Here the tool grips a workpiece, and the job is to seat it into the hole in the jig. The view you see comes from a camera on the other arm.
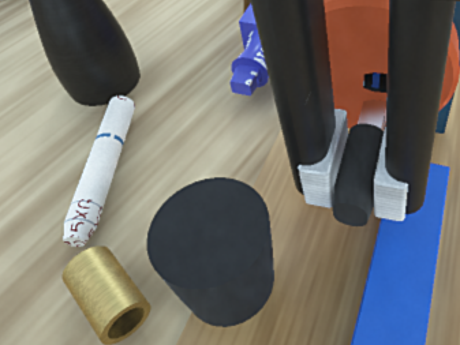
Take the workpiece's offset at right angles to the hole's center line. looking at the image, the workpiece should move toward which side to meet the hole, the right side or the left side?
the left side
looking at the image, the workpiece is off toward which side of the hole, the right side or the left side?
the right side
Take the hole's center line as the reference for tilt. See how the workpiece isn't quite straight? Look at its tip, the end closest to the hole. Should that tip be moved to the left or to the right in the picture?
Left
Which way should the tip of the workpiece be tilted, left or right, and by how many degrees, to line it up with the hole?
Left, 4 degrees
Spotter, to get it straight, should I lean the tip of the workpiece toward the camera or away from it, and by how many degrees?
Away from the camera, 3°
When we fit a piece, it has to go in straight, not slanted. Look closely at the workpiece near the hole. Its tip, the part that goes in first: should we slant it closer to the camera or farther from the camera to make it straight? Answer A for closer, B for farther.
B
